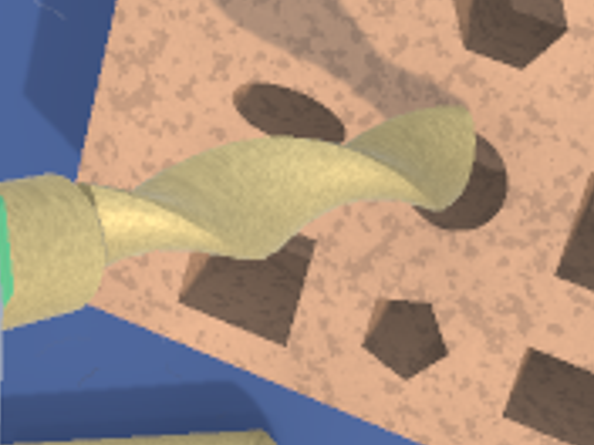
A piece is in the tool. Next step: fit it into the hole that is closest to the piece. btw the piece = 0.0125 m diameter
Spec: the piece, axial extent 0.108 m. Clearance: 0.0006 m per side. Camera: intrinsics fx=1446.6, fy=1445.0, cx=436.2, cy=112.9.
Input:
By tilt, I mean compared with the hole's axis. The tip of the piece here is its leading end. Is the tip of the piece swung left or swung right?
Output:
It's swung right.

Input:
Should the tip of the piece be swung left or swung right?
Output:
It should be swung left.

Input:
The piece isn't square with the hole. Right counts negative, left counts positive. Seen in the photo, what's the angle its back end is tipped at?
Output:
21°

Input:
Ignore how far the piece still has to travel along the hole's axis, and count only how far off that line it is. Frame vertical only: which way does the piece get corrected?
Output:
Toward the bottom

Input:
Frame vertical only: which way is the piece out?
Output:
Toward the top

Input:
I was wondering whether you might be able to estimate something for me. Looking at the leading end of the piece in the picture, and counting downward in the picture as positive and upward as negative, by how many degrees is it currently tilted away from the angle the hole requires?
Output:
+6°

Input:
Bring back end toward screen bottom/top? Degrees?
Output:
Toward screen bottom, 6°

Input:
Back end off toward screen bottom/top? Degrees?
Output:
Toward screen top, 6°
